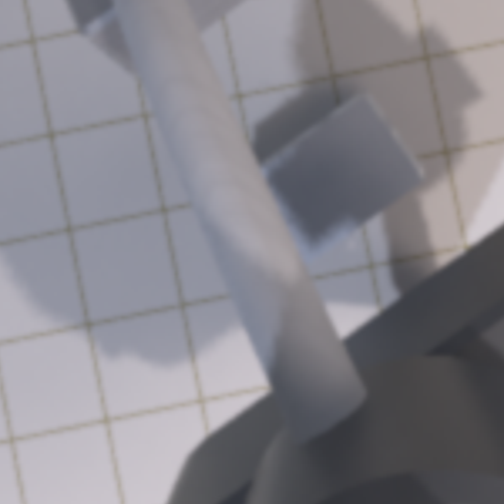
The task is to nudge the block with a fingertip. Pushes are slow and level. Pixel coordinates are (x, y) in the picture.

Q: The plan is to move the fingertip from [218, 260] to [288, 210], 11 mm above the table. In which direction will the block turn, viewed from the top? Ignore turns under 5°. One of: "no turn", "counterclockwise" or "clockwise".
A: no turn
